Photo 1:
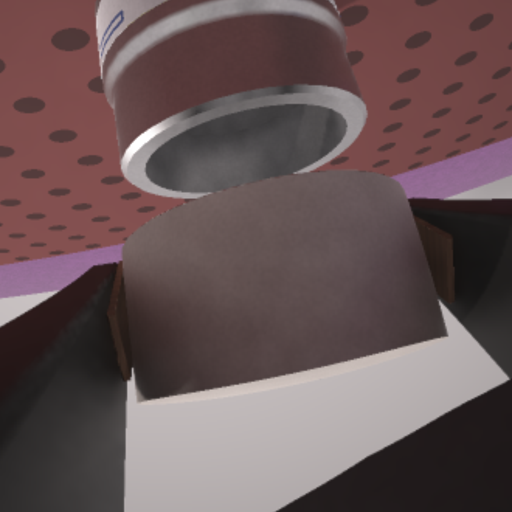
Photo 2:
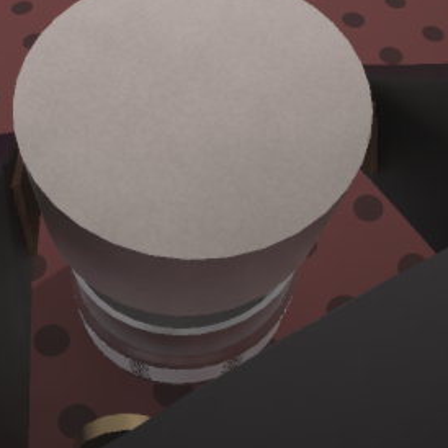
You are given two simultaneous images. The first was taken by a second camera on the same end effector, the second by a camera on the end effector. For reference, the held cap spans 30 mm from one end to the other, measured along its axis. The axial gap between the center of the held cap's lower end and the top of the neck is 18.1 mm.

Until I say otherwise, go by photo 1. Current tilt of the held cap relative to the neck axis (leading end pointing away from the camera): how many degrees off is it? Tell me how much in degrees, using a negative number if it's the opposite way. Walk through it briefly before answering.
If it were straight, the held cap would be seen about 78° from end-on
It's seen about 72° from end-on
Its back end leans 78 - 72 = 6° toward the camera, so its leading end points away from the camera
Answer: 6
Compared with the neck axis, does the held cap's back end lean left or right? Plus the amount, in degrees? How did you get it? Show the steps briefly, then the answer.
Leading end at (266, 236)
20 mm back along its center line: (285, 332)
If it were straight, that would be at (286, 332)
The difference has a component of 1.2 px left
At about 5.25 px/mm, that's 1.2 / 5.25 = 0.2 mm
Its back end leans asin(0.2 / 20) = 1° that way, so its leading end points right
Answer: left, 1°
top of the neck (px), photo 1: (247, 155)
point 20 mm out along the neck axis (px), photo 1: (268, 245)
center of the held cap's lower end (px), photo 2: (186, 177)
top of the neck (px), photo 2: (185, 221)
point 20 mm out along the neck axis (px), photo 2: (185, 172)
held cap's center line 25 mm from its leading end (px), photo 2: (193, 104)
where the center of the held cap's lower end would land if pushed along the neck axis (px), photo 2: (185, 221)
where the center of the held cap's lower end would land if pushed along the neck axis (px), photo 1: (247, 155)
